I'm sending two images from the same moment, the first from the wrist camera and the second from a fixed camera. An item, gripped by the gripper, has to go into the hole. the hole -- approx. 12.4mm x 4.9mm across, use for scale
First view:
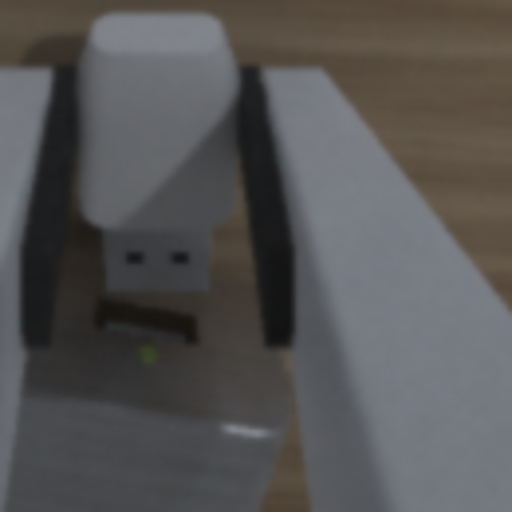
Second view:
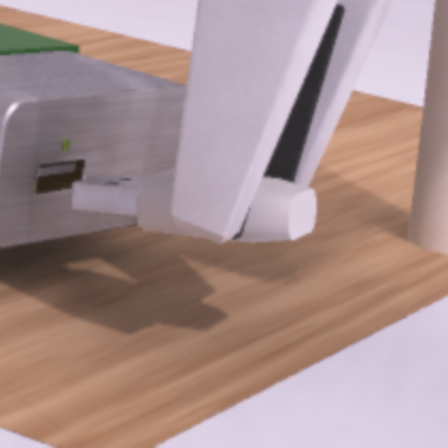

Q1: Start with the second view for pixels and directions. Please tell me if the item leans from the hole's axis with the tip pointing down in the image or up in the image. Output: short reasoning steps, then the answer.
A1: Tip at (86, 191)
30 mm back along its center line: (265, 210)
If it were straight, that would be at (241, 245)
The difference has a component of 41.1 px up in the image
At about 6.57 px/mm, that's 41.1 / 6.57 = 6.3 mm
Its back end leans asin(6.3 / 30) = 12° that way, so its tip points down in the image
=> Down
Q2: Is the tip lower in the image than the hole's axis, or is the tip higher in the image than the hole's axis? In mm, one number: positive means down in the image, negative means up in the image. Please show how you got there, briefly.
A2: Tip at (86, 191), hole at (60, 176)
Gap along the axis ≈ 5.5 mm
Pushed straight in, it lands at (59, 182)
Its miss has a component of 6.4 px down in the image
Scale that way ≈ 6.19 px/mm
Offset = 6.4 / 6.19 = 1.0 mm
=> 1.0
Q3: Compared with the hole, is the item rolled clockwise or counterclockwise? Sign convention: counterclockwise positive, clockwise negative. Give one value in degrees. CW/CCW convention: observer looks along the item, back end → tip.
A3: -1
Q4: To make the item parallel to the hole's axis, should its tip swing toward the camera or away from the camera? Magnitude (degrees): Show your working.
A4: If it were straight, the item would be seen about 56° from end-on
It's seen about 67° from end-on
Its back end leans 67 - 56 = 11° away from the camera, so its tip points toward the camera
=> Away, 11°
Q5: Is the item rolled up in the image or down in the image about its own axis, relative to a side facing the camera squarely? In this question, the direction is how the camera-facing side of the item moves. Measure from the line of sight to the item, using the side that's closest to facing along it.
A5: Down
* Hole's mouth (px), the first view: (146, 321)
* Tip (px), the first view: (157, 277)
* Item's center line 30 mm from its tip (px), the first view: (157, 77)
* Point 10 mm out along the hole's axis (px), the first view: (167, 252)
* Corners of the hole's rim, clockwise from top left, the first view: (95, 297), (196, 315), (198, 346), (94, 328)
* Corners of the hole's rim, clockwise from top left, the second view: (38, 164), (85, 158), (81, 187), (34, 194)
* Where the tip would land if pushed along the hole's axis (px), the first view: (146, 314)
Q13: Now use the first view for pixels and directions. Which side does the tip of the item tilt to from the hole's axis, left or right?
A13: Right
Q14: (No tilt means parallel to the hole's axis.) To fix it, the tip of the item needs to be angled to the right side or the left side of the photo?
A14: It needs to be angled to the left side.
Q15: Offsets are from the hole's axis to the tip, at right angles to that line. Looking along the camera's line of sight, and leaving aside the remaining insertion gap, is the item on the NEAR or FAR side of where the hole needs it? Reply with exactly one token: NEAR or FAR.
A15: FAR
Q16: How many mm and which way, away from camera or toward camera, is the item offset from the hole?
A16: 1.1 mm away from the camera.
